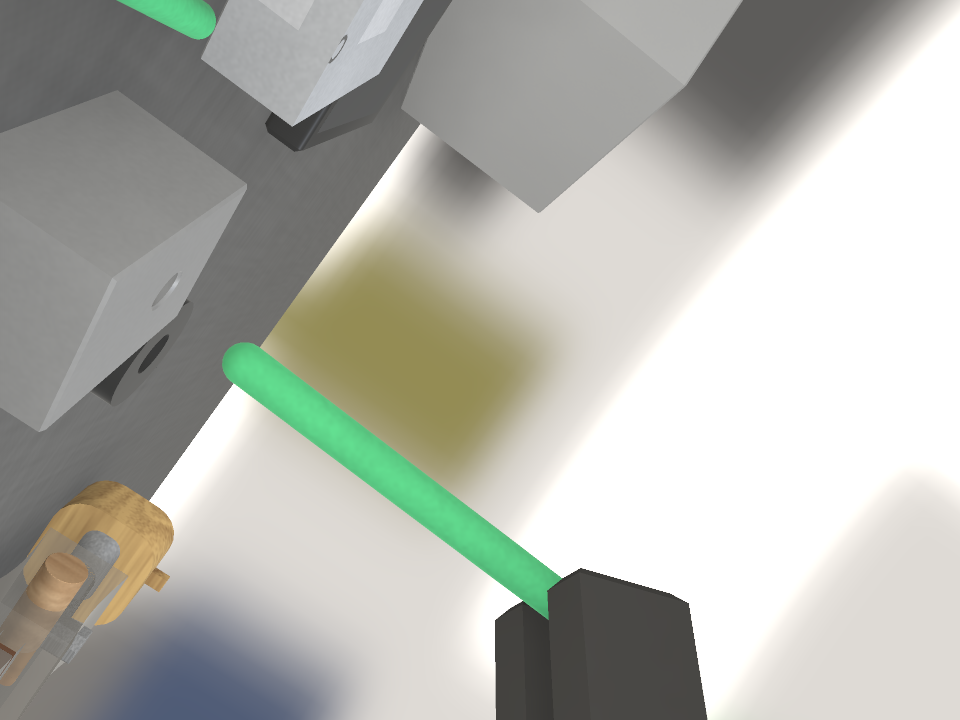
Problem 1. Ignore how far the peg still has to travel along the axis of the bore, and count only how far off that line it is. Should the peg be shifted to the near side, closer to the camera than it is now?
No
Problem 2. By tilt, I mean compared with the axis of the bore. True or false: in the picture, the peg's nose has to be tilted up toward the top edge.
False
